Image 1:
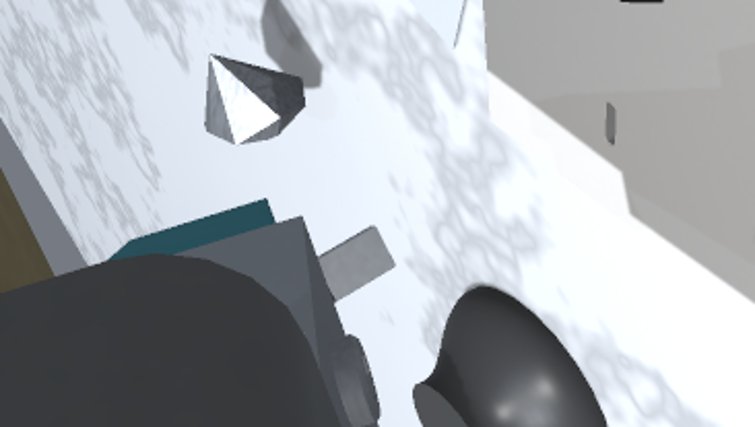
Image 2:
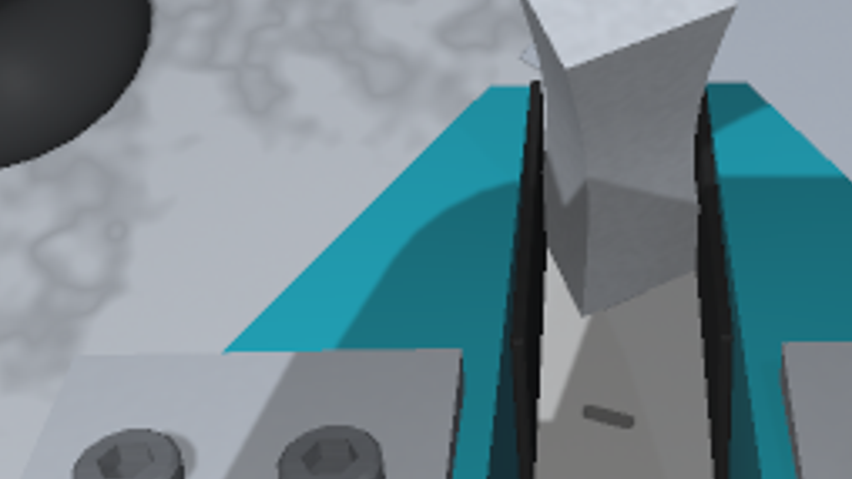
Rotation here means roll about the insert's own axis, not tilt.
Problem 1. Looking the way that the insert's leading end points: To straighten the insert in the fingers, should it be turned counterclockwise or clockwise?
clockwise
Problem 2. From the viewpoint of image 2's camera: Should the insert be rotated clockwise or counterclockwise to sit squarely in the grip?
clockwise
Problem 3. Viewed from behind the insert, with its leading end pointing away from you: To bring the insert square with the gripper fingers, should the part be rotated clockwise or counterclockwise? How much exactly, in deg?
clockwise, 24 deg
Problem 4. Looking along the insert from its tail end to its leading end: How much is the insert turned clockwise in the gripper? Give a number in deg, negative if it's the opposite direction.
-24
